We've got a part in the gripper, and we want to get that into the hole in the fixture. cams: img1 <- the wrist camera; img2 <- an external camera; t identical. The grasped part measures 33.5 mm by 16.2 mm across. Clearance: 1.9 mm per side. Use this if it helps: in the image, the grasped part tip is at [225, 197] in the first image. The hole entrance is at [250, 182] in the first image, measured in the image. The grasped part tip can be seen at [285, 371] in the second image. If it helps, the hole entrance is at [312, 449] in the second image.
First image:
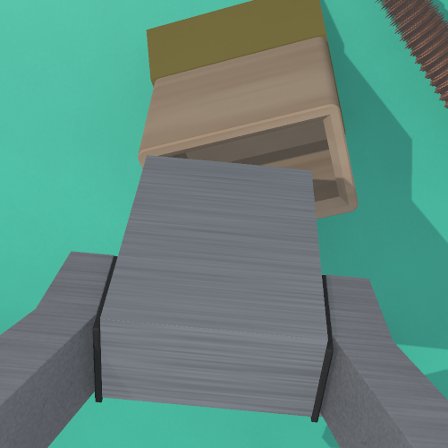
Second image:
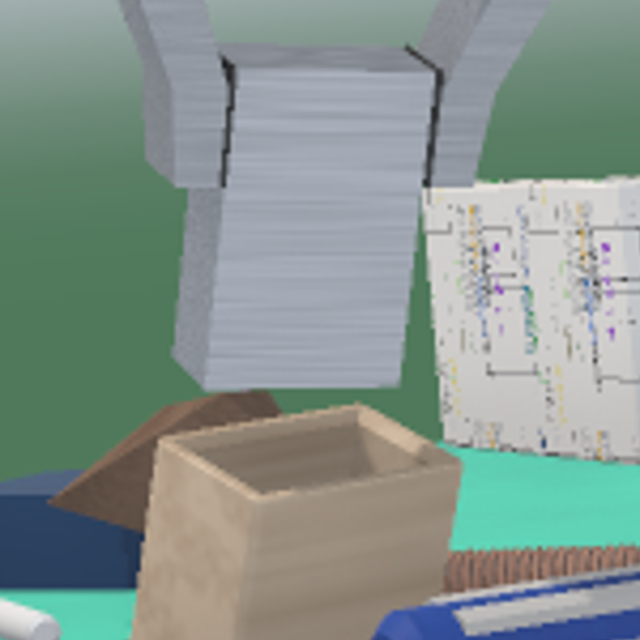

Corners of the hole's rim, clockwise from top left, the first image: [157, 163], [323, 123], [340, 200], [184, 234]
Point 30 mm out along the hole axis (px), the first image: [249, 264]
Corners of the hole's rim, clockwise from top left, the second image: [186, 442], [359, 413], [436, 457], [263, 488]
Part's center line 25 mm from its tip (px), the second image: [301, 224]
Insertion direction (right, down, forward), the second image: [-0.16, 0.91, 0.39]
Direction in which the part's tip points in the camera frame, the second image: [-0.12, 0.93, 0.36]
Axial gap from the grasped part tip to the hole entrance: 12.3 mm
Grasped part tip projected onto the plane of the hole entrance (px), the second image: [275, 441]
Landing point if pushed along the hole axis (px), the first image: [227, 166]
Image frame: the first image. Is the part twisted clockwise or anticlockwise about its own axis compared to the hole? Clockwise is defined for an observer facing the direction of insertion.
Clockwise
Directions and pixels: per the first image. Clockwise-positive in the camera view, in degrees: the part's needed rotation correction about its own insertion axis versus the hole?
-20°
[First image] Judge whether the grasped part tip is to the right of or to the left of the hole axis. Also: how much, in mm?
Left, 5.1 mm
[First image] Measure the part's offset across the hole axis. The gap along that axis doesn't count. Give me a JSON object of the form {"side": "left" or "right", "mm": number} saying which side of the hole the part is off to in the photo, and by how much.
{"side": "left", "mm": 5.1}
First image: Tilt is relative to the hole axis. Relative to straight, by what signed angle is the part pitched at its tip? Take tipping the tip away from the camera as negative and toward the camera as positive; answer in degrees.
-3°
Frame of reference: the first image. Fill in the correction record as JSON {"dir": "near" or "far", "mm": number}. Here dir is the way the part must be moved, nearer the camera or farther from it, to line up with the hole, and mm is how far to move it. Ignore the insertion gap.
{"dir": "far", "mm": 3.8}
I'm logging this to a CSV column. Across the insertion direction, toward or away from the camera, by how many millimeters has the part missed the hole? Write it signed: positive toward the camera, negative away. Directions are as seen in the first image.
3.8
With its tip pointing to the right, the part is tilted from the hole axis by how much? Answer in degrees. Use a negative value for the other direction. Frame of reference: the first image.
1
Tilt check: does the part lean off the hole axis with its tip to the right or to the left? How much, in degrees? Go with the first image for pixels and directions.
Right, 1°
